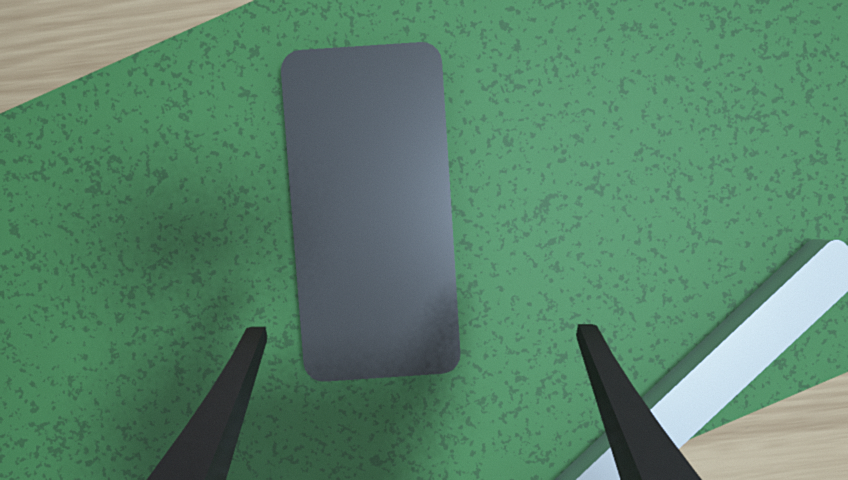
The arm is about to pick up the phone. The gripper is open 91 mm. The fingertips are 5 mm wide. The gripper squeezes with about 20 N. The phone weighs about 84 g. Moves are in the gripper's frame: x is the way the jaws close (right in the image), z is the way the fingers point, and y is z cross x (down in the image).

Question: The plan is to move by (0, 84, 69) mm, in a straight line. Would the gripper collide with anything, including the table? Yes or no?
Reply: Yes

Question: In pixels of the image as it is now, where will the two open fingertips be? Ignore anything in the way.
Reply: (327, 364) and (517, 362)

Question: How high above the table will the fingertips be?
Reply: 4 mm

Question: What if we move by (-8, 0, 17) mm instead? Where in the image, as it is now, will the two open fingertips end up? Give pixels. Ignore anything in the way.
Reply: (254, 295) and (539, 293)

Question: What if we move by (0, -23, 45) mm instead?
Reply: (286, 191) and (555, 189)

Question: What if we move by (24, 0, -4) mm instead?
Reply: (347, 341) and (664, 338)

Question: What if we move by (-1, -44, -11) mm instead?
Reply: (222, 222) and (612, 220)

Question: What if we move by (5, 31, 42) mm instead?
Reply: (316, 317) and (550, 315)

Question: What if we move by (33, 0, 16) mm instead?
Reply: (383, 297) and (669, 295)

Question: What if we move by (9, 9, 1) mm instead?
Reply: (300, 351) and (600, 348)

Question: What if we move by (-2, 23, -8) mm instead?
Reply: (265, 406) and (565, 403)
